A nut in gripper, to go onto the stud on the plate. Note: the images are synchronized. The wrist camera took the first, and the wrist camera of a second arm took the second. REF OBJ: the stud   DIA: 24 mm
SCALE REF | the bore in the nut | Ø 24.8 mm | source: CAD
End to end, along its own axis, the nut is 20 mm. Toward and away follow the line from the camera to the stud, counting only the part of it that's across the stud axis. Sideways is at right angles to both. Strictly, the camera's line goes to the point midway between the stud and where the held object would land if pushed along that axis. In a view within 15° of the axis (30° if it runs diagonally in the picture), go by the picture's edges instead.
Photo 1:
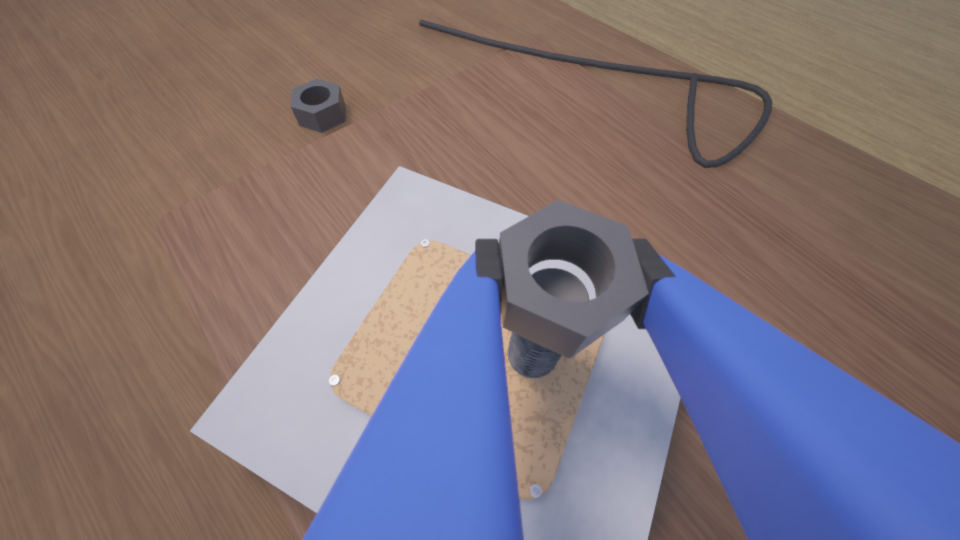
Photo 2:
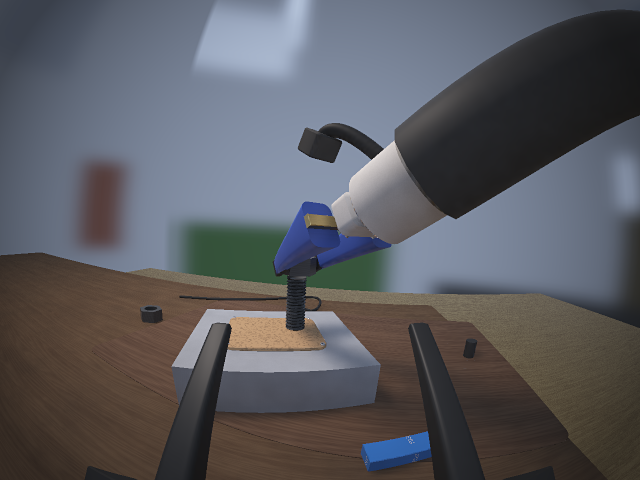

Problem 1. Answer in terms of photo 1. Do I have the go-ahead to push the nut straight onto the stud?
Yes. It's lined up and straight, so slide it straight on.
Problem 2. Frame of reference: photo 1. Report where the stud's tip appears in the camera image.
x=555, y=296
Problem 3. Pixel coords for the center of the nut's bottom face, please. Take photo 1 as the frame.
x=557, y=292
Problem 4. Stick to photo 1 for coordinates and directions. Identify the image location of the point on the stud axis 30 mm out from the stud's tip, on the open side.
x=574, y=249
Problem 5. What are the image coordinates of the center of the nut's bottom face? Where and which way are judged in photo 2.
x=297, y=273
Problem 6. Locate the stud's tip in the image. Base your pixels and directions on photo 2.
x=296, y=276
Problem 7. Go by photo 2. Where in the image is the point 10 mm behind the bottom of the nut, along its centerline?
x=297, y=265
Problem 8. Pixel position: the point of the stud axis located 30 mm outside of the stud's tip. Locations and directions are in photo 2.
x=298, y=251
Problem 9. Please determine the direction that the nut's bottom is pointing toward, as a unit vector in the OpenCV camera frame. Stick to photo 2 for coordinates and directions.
[-0.07, 1.00, 0.04]
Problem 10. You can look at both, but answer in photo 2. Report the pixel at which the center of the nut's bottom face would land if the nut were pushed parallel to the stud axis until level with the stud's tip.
x=297, y=276
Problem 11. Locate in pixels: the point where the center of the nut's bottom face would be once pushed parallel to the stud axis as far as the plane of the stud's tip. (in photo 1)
x=555, y=297
